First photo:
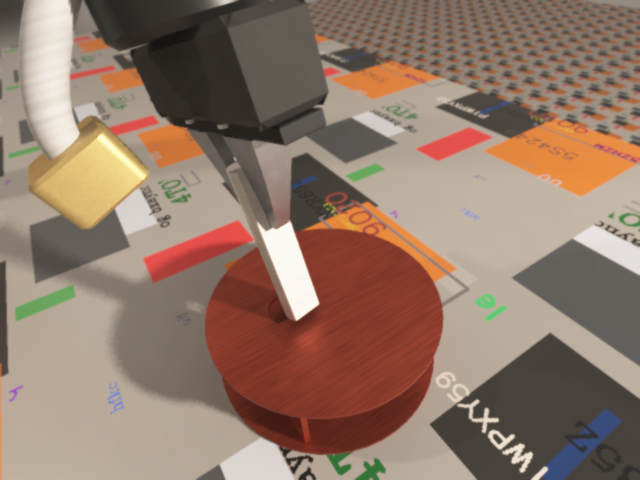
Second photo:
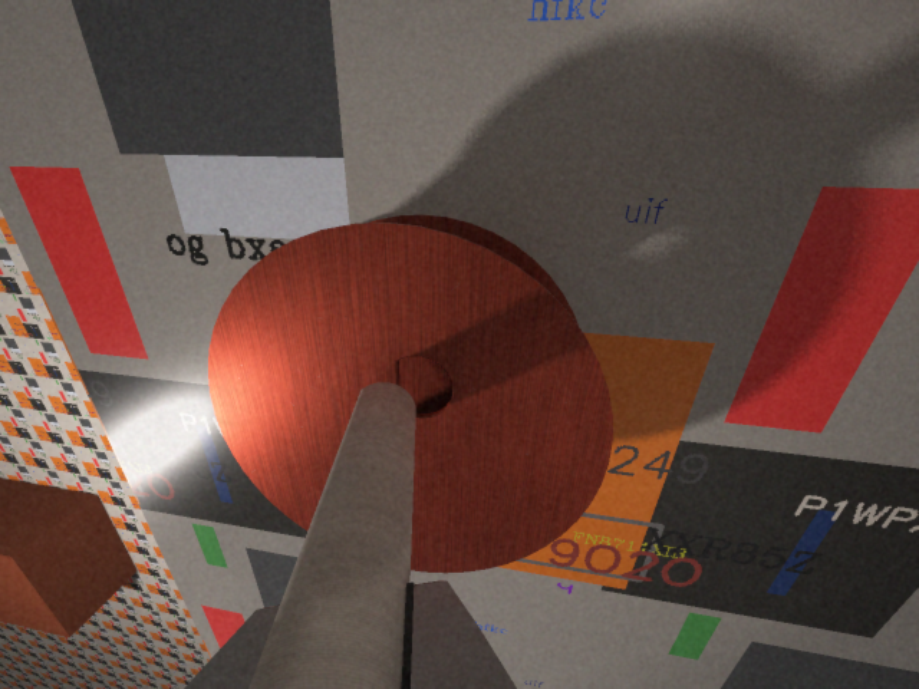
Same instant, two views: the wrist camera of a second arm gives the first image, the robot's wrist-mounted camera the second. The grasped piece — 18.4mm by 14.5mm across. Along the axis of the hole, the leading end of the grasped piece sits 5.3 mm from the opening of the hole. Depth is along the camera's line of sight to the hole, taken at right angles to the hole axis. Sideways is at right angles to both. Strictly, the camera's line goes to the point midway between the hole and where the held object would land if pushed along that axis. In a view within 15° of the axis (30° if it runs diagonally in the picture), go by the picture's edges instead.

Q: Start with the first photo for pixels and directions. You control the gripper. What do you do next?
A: Tilt the grasped piece's rear end 10 deg to the right and 11 deg nearer to the camera, pivoting on its tip. Turn it 7 deg clockwise, as seen from its rear end. Move the grasped piece 9 mm to the left and 6 mm further from the camera. Then slide it straight in.
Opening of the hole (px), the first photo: [286, 308]
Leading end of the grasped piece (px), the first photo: [302, 308]
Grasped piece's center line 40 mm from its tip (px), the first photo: [278, 246]
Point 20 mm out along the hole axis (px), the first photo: [281, 283]
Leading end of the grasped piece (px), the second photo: [383, 411]
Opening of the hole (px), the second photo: [418, 388]
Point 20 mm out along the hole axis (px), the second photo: [397, 430]
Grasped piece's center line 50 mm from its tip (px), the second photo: [348, 579]
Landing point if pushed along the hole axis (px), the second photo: [389, 401]
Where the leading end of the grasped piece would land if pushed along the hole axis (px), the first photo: [303, 314]
